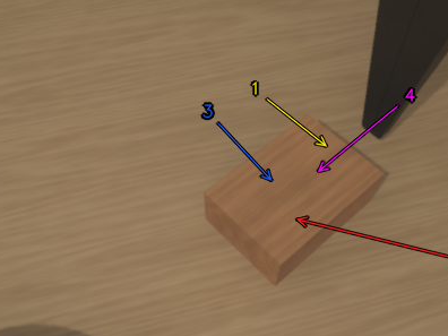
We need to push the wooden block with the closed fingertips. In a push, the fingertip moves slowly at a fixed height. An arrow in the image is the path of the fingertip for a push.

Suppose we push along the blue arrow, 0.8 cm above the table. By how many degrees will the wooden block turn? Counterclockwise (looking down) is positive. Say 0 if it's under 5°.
0
